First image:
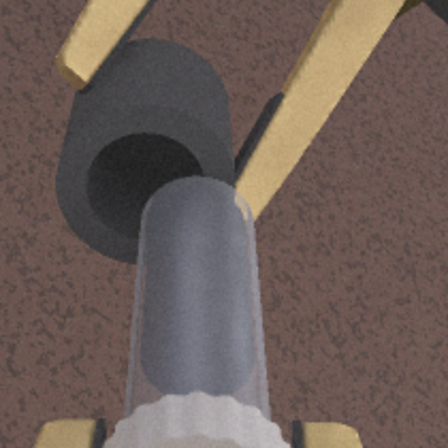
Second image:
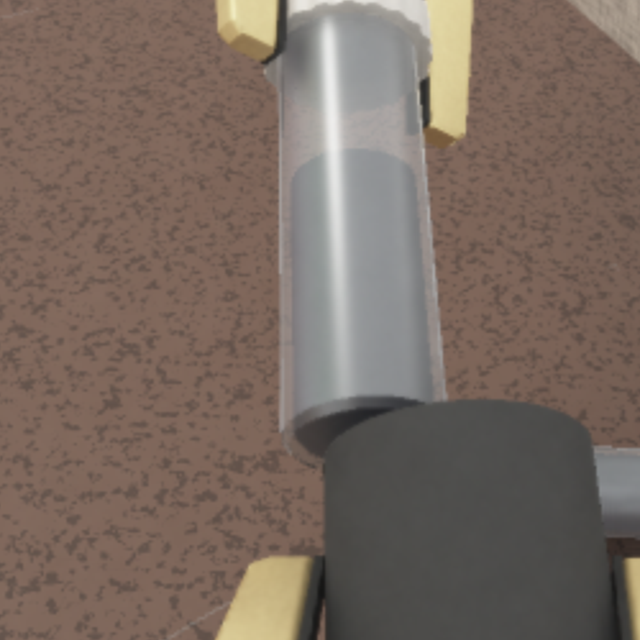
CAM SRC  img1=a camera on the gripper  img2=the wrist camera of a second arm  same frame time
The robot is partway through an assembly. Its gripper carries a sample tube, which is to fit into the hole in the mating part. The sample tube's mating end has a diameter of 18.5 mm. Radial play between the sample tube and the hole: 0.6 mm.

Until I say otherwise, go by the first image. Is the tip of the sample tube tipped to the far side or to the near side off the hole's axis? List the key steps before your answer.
Tip at (197, 222)
30 mm back along its center line: (197, 335)
If it were straight, that would be at (199, 329)
The difference has a component of 6.4 px to the far side
At about 6.04 px/mm, that's 6.4 / 6.04 = 1.1 mm
Its back end leans asin(1.1 / 30) = 2° that way, so its tip points to the near side
=> near side
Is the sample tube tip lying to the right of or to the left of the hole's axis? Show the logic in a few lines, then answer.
Tip at (197, 222), hole at (145, 187)
Gap along the axis ≈ 1.9 mm
Pushed straight in, it lands at (197, 216)
Its miss has a component of 52.3 px right
Scale that way ≈ 6.07 px/mm
Offset = 52.3 / 6.07 = 8.6 mm
=> right
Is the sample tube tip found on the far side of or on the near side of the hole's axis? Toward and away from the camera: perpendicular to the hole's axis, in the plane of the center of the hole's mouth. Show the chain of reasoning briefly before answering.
The first image: tip at (197, 222), hole at (145, 187)
The second image: tip at (366, 442), hole at (458, 457)
Let g be the gap along the axis, d the offset away from the first image's camera, and s the offset to the right in the first image
s ≈ 8.6 mm
In the first image it looks 5.2 mm out along the axis: 0.47 g + 0.88 d - 0.04 s = 5.2
In the second image it looks 2.4 mm out along the axis: 0.92 g - 0.29 d + 0.25 s = 2.4
Solving: g = 1.9 mm, d = 5.3 mm
=> far side
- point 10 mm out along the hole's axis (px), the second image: (452, 374)
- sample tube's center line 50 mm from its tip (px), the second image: (349, 92)
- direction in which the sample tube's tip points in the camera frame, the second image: [0.10, 0.80, -0.60]
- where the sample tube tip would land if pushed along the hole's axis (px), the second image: (366, 458)
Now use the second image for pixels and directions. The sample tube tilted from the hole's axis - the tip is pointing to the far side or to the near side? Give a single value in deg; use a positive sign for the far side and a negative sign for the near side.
-2
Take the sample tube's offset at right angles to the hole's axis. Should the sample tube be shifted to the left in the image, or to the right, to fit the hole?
It should be shifted to the right.
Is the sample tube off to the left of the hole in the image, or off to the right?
It's off to the left.
